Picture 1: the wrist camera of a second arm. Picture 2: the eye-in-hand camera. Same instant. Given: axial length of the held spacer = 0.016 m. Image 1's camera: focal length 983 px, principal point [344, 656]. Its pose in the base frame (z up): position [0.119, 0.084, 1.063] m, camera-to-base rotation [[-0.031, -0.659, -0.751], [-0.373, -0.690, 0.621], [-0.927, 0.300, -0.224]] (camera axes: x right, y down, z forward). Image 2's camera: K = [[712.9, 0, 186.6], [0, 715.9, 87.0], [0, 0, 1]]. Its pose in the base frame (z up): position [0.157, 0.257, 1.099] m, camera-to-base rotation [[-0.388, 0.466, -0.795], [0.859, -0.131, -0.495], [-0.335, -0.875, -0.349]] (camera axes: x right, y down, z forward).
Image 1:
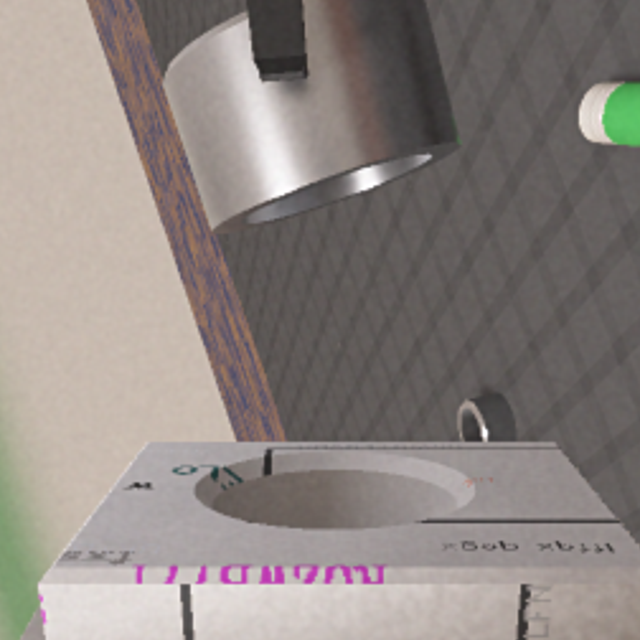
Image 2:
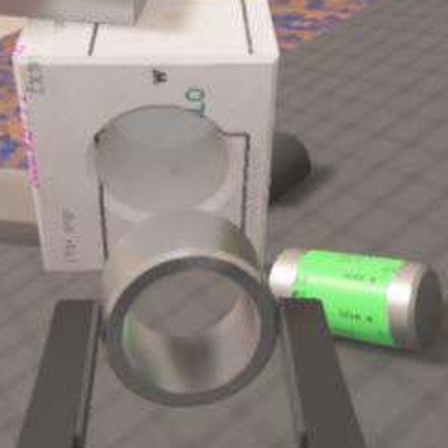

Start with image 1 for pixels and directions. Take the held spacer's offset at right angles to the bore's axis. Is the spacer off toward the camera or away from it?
away
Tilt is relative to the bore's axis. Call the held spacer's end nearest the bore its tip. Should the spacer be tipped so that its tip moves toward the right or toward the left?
Its tip should move toward the left.
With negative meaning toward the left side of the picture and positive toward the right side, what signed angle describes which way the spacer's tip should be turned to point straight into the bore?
-18°
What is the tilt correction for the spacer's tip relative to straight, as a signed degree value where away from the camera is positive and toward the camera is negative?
+6°
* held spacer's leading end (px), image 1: [334, 190]
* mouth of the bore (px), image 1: [334, 485]
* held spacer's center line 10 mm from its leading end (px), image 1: [306, 93]
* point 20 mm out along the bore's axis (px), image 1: [334, 311]
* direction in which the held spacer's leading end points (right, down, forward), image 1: [0.30, 0.90, 0.32]
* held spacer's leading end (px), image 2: [182, 282]
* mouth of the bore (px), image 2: [162, 169]
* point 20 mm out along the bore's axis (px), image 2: [159, 233]
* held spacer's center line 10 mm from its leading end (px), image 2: [188, 313]
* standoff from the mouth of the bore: 32 mm
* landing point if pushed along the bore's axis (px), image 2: [182, 169]
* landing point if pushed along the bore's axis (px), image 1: [336, 475]
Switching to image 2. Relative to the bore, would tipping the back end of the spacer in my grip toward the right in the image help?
No
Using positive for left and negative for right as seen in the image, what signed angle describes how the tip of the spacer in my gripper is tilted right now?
5°
